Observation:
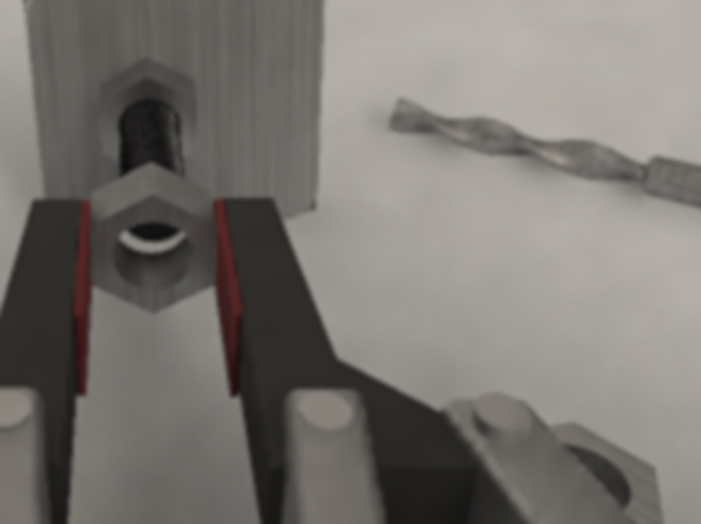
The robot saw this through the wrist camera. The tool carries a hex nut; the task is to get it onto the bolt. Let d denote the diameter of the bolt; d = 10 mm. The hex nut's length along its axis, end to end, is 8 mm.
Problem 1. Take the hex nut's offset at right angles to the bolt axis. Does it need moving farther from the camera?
Yes.
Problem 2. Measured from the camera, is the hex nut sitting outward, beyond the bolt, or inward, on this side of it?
Inward
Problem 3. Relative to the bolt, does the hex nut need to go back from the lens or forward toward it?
Back from the lens, 1.2 mm.
